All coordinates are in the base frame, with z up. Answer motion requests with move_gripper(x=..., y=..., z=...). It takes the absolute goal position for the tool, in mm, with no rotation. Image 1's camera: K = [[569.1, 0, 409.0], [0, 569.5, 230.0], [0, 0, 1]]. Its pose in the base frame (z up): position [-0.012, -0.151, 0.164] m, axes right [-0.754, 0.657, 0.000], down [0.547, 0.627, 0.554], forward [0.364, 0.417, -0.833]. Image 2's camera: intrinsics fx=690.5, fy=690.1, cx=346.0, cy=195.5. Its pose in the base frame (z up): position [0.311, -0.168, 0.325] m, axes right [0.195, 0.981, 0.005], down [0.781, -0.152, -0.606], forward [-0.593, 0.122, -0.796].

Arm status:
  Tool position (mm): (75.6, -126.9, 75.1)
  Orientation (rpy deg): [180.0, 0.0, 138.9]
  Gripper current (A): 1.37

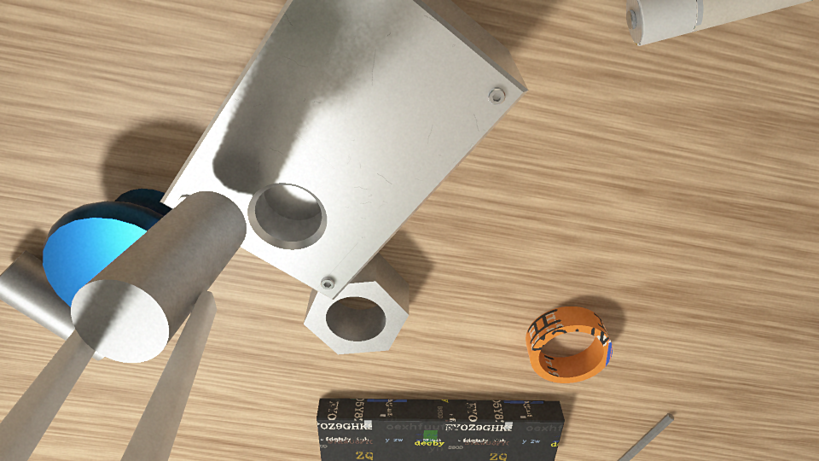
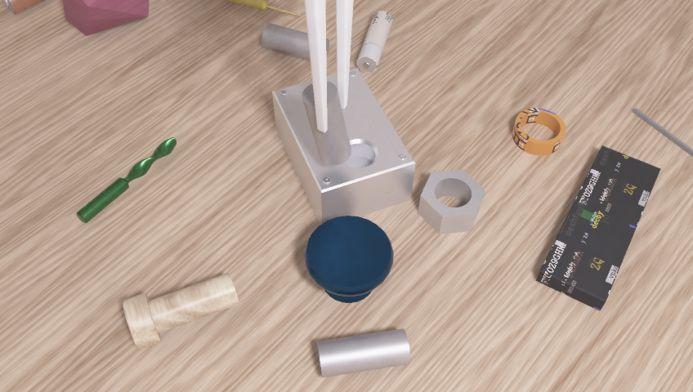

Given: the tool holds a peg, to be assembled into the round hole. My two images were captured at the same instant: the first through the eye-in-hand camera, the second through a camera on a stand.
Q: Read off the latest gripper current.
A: 1.37 A

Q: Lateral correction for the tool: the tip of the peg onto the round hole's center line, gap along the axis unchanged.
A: move_gripper(x=67.8, y=-112.1, z=75.1)

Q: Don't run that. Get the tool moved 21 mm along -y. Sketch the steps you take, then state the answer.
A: Now at (75.6, -126.9, 75.1)
Move by (0.0, -21.0, 0.0)
x: 75.6 + 0.0 = 75.6
y: -126.9 - 21.0 = -147.9
z: 75.1 + 0.0 = 75.1
Answer: move_gripper(x=75.6, y=-147.9, z=75.1)
